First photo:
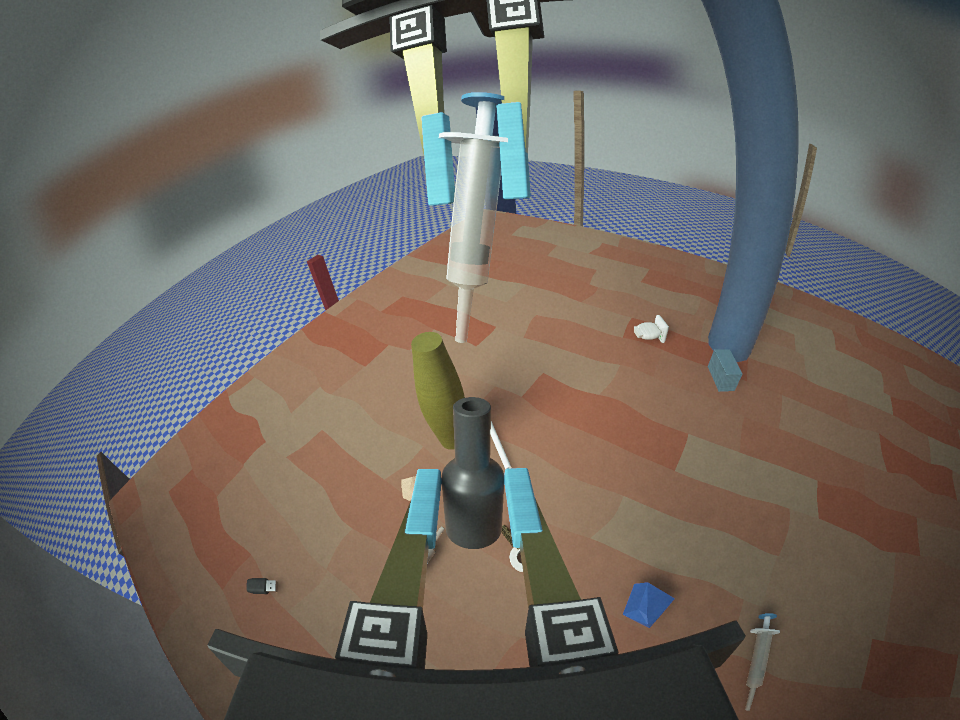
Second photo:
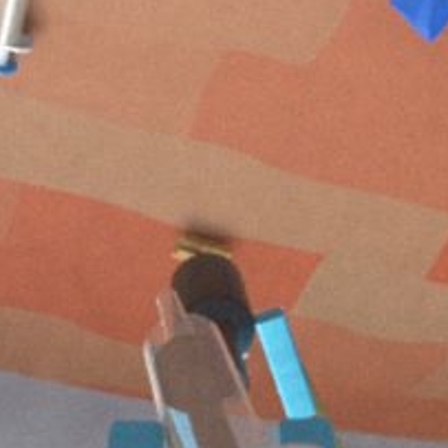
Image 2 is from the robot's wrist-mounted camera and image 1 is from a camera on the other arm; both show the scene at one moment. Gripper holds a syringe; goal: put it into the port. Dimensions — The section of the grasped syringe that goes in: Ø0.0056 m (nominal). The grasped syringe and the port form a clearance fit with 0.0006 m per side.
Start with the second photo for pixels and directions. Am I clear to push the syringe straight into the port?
No. Swing the syringe's tail end 5.9° left, pivoting on its tip. Shift the syringe 10.6 mm right and 31.4 mm away from the camera. Then slide it straight in.
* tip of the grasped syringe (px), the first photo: (461, 340)
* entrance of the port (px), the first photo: (472, 405)
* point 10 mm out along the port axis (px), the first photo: (471, 378)
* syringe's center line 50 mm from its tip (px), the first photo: (474, 211)
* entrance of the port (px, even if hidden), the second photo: (225, 386)
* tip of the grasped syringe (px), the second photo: (167, 297)
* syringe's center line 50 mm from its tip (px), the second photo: (207, 418)
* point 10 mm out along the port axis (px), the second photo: (229, 408)
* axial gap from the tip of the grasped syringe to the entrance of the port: 9.9 mm
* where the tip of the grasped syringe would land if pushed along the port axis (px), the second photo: (165, 278)
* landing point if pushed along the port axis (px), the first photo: (461, 363)
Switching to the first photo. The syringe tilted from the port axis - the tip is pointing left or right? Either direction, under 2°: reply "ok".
left
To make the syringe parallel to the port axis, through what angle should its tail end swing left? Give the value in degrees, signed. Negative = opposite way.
5.9
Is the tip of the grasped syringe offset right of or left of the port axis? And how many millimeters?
left, 3.5 mm
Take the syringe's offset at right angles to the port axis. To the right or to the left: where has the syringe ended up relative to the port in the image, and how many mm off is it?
To the left, 3.5 mm
